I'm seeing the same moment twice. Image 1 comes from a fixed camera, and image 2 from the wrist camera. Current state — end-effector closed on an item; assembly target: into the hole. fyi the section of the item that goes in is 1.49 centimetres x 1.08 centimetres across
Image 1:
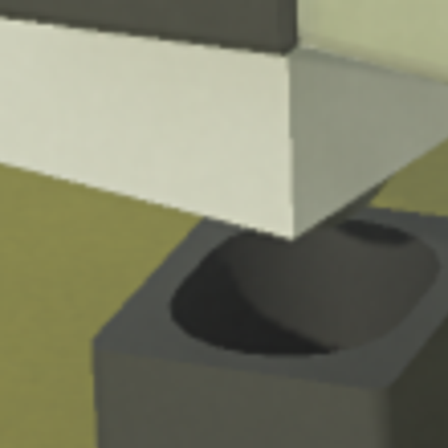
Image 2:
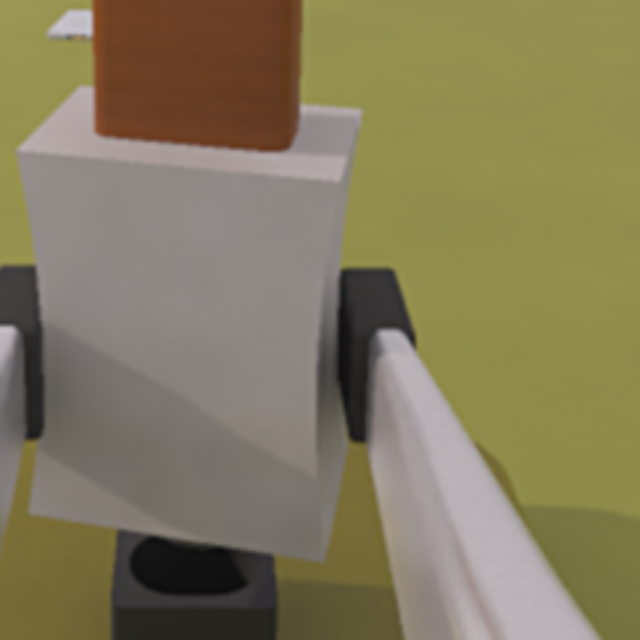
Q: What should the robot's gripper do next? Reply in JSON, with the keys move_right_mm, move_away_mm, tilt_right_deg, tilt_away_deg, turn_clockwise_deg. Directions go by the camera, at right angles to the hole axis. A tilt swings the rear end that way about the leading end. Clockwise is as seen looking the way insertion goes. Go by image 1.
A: {"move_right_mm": -0.1, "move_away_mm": 0.0, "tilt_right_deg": 0, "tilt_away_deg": 0, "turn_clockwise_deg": -13}

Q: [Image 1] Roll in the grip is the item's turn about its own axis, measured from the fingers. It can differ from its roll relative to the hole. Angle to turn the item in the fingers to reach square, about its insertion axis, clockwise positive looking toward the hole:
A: -13°

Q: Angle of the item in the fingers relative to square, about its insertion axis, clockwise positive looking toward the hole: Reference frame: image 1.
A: +13°

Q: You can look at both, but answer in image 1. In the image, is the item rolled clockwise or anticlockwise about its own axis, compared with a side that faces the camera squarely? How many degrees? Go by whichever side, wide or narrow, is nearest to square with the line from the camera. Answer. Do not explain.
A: clockwise, 34°
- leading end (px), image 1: (304, 203)
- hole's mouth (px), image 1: (305, 285)
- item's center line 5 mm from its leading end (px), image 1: (301, 102)
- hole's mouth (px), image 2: (194, 562)
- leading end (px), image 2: (194, 531)
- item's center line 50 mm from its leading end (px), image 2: (197, 119)
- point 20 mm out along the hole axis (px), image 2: (195, 409)
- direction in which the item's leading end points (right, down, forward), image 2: [0.00, 0.96, 0.27]
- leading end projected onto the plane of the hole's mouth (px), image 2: (194, 562)
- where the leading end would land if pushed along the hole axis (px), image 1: (307, 286)
